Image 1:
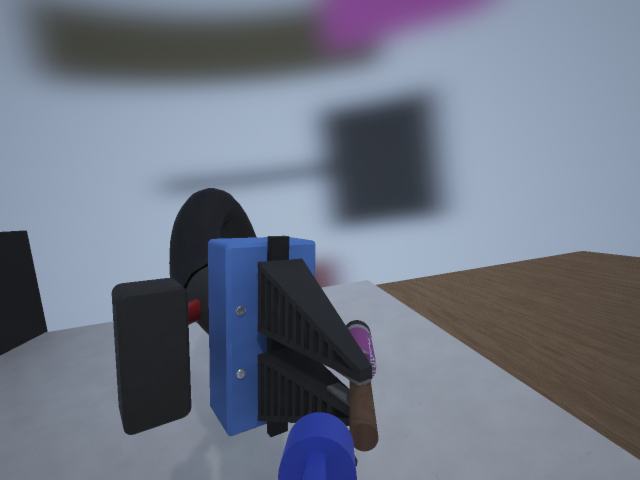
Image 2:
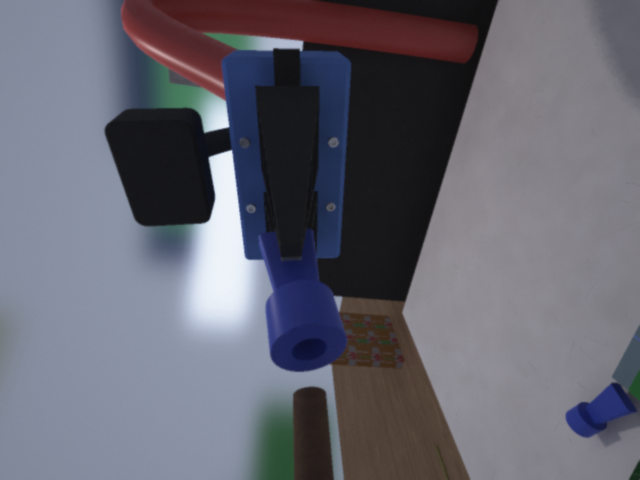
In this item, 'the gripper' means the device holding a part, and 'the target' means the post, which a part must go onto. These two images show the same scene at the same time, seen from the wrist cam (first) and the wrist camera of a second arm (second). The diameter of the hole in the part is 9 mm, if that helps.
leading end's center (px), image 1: (320, 446)
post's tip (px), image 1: (363, 437)
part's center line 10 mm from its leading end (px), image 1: (318, 466)
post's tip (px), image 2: (309, 394)
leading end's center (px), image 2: (309, 349)
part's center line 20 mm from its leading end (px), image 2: (297, 292)
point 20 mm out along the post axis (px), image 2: (306, 330)
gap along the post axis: 5.2 mm
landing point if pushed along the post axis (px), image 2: (310, 368)
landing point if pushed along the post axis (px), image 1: (321, 436)
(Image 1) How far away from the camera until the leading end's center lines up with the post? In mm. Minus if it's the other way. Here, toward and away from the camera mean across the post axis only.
-0.6
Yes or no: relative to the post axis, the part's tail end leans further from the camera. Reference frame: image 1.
no
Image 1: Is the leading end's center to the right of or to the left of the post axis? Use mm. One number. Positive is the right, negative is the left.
-12.9
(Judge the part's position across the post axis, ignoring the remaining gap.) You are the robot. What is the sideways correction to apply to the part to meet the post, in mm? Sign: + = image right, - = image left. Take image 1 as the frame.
+12.9 mm
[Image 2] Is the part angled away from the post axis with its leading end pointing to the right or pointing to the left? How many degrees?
right, 7°
